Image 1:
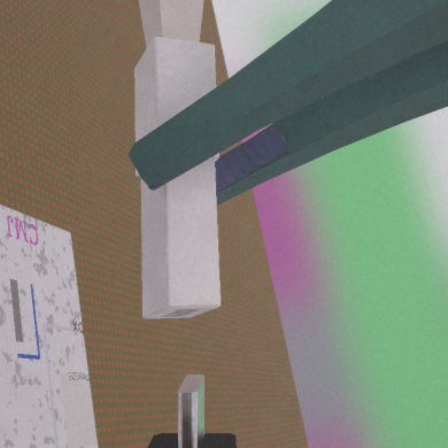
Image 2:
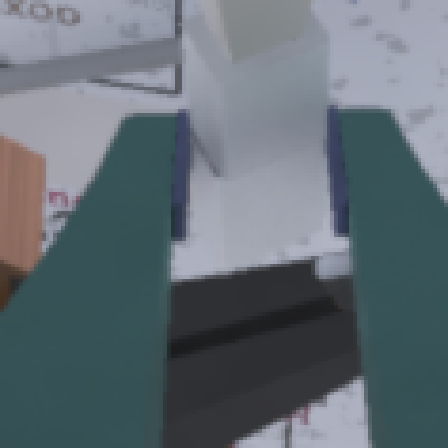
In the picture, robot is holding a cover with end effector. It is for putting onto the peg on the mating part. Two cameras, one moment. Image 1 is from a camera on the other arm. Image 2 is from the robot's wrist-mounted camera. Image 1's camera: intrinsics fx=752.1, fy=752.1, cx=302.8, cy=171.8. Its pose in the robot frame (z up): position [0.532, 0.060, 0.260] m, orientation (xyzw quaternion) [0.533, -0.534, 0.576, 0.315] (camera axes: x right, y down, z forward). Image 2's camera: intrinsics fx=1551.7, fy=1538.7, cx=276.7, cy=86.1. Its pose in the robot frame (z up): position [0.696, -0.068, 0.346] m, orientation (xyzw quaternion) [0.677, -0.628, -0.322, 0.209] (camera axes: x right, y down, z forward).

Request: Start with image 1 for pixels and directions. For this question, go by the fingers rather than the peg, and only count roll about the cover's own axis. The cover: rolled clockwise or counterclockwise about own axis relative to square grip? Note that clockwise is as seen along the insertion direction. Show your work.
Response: Across its leading end, its midline runs from [153, 313] to [205, 312]
Square in the fingers, that would run from [153, 315] to [206, 311]
So it's rolled about 26° counterclockwise
Answer: counterclockwise

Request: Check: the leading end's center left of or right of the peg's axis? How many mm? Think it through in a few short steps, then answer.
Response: Leading end at [180, 313], peg at [191, 383]
Gap along the axis ≈ 12.7 mm
Pushed straight on, it lands at [180, 400]
Its miss has a component of 11.0 px left
Scale that way ≈ 6.72 px/mm
Offset = 11.0 / 6.72 = 1.6 mm
Answer: left, 1.6 mm

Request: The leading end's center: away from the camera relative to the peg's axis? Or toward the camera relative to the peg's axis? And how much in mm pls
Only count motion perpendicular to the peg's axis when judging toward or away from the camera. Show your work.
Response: Image 1: leading end at [180, 313], peg at [191, 383]
Image 2: leading end at [260, 229], peg at [351, 262]
Let g be the gap along the axis, d the offset away from image 1's camera, and s the offset to the right in image 1
s ≈ -1.6 mm
In image 1 it looks 9.8 mm out along the axis: 0.96 g + 0.29 d = 9.8
In image 2 it looks -7.5 mm across the axis (right is positive): 0.96 d - 0.28 s = -7.5
Solving: g = 12.7 mm, d = -8.3 mm
Answer: toward, 8.3 mm

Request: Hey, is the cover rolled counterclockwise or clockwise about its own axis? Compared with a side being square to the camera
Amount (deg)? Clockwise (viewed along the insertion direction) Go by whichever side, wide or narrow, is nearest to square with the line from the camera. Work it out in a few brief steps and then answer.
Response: Across its leading end, its midline runs from [153, 313] to [205, 312]
Square to the camera, that would run from [153, 314] to [207, 311]
So it's rolled about 17° counterclockwise
Answer: counterclockwise, 17 deg

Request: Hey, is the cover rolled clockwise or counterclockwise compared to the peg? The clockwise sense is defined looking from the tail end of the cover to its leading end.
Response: counterclockwise

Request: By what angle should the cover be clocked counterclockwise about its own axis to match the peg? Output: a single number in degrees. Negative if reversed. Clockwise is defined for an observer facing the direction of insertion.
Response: -26

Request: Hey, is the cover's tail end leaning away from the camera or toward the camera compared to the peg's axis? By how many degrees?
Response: away, 17 deg
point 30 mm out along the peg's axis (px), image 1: [190, 191]
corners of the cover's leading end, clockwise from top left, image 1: [141, 319], [167, 307], [221, 306], [191, 317]
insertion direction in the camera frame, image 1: [0.00, 1.00, 0.02]
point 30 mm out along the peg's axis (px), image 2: [284, 156]
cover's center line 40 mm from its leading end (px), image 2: [255, 32]
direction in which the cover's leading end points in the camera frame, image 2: [0.00, 0.59, 0.81]
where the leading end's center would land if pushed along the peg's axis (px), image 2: [289, 270]
